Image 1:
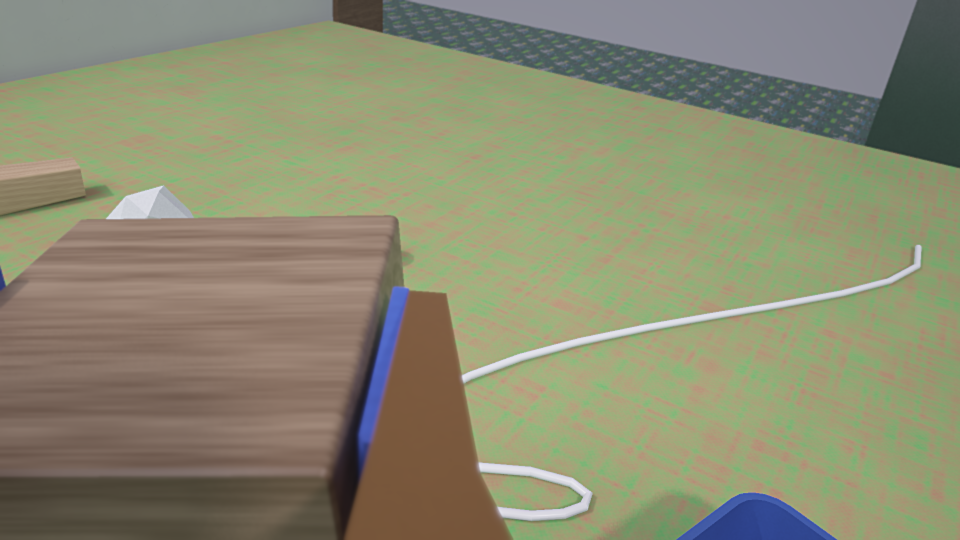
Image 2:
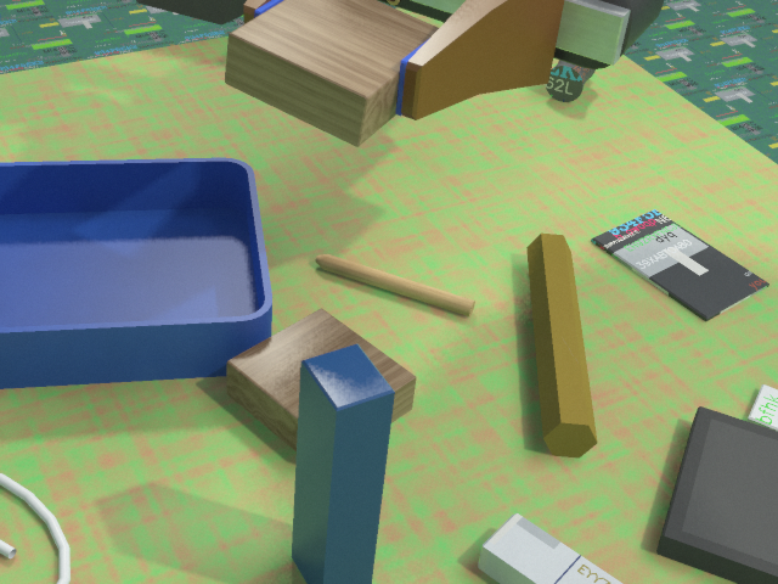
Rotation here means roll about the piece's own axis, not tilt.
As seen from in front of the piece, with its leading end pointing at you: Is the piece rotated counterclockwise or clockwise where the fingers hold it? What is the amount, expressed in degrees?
6° clockwise
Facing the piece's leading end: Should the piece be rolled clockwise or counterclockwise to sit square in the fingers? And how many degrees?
6° counterclockwise
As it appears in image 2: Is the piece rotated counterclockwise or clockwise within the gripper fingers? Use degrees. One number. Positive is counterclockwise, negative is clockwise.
-6
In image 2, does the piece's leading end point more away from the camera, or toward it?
toward
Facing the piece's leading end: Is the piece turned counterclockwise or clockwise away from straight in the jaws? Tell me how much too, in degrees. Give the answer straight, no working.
6° clockwise
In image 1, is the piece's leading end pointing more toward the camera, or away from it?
away
